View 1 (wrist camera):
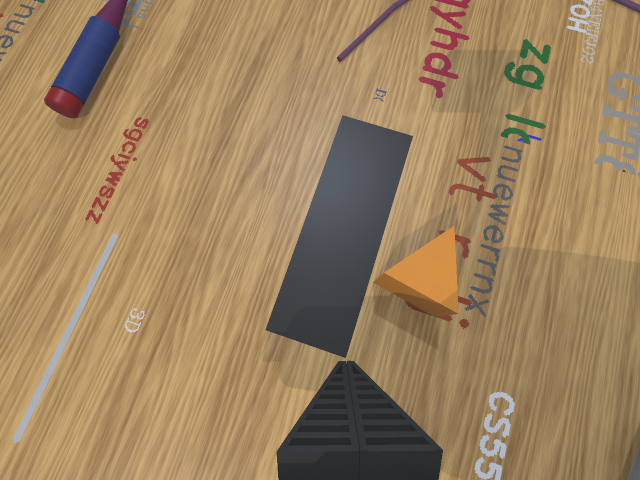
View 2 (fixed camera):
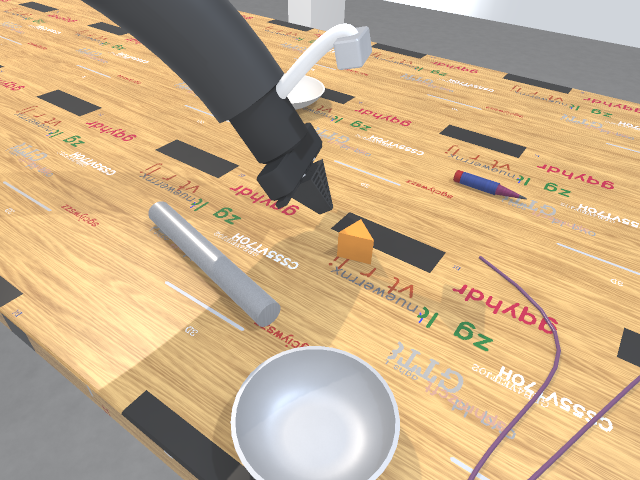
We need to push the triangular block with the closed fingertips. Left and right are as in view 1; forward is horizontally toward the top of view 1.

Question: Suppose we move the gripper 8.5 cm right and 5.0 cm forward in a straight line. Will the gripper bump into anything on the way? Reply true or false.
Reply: true
